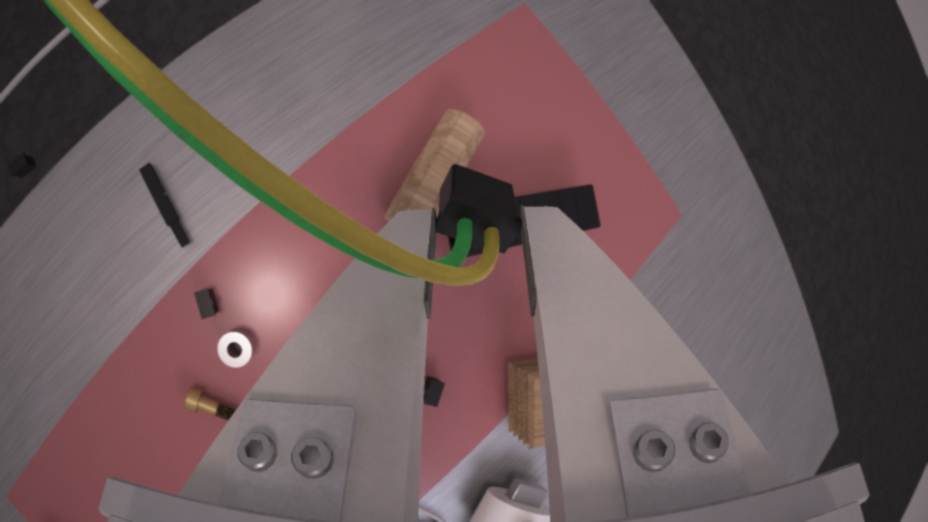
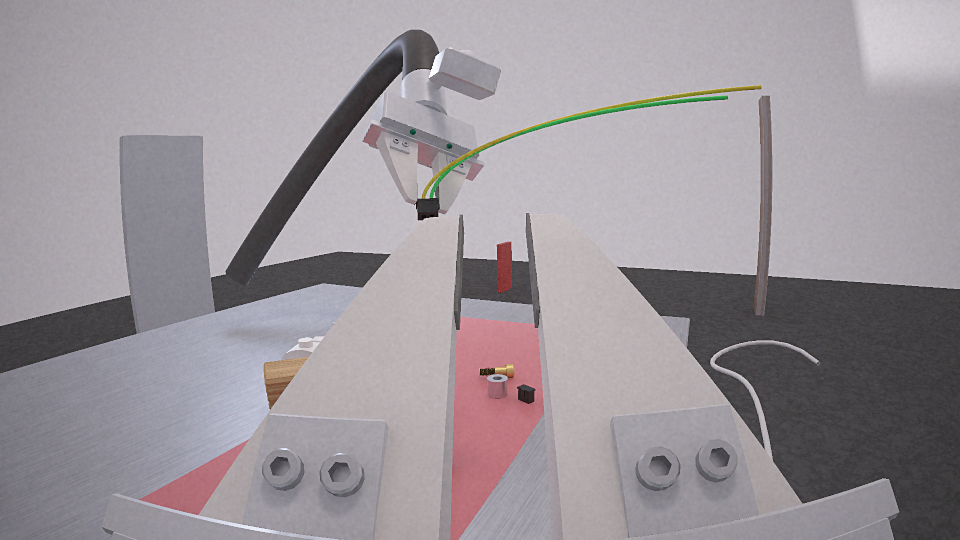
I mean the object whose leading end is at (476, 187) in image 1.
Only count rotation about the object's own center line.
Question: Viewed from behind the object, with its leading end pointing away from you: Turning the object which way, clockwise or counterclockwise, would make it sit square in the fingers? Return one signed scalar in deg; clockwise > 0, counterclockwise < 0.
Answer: -26
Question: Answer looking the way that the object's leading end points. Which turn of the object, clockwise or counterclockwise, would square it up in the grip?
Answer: Counterclockwise
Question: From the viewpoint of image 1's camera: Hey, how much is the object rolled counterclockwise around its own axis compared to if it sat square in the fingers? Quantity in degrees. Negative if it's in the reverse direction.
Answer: -26
